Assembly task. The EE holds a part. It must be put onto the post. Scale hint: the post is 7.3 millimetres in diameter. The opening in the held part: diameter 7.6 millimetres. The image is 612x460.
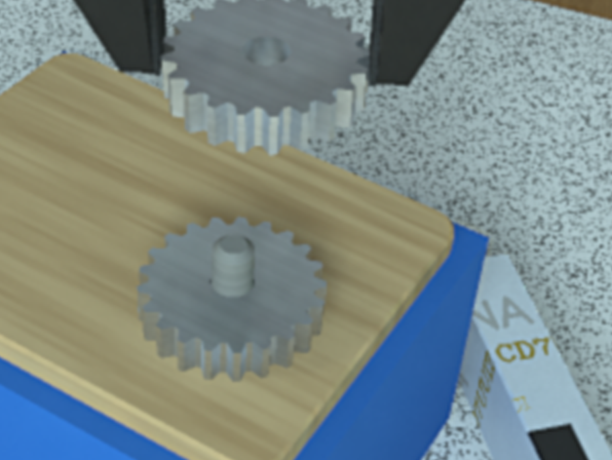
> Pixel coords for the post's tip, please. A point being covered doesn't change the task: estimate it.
[233, 244]
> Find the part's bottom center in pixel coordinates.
[265, 87]
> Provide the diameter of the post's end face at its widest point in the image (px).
28
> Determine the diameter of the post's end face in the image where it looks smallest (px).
19
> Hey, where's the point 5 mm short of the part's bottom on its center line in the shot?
[266, 62]
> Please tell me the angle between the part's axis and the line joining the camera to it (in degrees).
51.8
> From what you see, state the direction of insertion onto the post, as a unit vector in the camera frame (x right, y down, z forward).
[-0.08, 0.74, 0.67]
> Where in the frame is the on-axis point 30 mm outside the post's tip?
[237, 103]
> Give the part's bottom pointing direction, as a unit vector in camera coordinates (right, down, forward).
[-0.05, 0.73, 0.69]
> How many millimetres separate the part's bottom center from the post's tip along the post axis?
25.5 mm
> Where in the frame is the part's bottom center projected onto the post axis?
[236, 127]
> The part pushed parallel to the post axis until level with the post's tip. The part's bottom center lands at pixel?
[260, 203]
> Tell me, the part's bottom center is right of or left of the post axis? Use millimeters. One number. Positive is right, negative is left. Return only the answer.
4.3
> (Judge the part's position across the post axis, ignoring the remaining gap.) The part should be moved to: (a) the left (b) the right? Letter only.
a
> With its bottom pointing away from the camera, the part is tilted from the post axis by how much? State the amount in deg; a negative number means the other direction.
1.1
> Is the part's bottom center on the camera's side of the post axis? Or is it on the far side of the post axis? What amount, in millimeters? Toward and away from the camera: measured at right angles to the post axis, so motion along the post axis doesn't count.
10.4 mm to the far side
